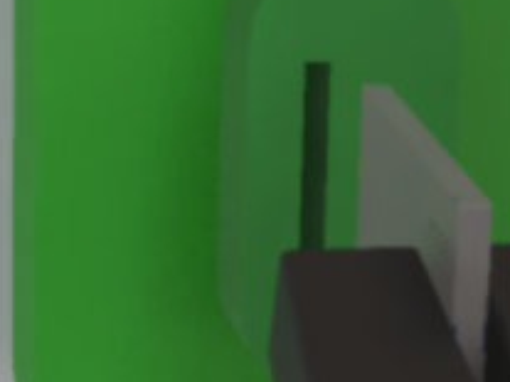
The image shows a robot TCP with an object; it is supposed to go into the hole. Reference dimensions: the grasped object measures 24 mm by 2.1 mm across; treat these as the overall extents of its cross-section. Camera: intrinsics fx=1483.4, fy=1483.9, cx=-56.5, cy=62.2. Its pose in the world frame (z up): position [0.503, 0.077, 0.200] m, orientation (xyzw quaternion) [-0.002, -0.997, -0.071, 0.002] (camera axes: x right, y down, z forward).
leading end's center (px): (370, 217)
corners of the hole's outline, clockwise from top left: (304, 61), (331, 61), (322, 310), (296, 310)
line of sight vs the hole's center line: 19 degrees
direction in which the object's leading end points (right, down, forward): [0.08, -0.23, 0.97]
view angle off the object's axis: 22 degrees
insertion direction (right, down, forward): [0.00, -0.14, 0.99]
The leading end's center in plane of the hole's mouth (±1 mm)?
no
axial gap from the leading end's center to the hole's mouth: 12.2 mm
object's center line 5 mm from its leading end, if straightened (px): (387, 231)
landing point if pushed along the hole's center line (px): (333, 186)
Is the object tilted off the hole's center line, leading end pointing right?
yes
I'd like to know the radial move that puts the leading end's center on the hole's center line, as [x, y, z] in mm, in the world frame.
[1.9, 0.1, 0.0]
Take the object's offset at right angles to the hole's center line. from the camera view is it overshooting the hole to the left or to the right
to the right
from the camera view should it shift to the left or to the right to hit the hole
to the left
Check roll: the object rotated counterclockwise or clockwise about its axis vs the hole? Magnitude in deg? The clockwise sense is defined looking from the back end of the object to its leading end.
2 degrees counterclockwise
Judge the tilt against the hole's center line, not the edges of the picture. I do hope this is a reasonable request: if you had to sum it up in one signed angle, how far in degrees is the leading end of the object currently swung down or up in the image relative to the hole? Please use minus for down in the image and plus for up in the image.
+5°
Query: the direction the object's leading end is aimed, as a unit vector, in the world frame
[-0.08, -0.09, -0.99]
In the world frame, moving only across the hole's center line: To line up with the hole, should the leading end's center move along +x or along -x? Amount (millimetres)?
1.9 mm +x
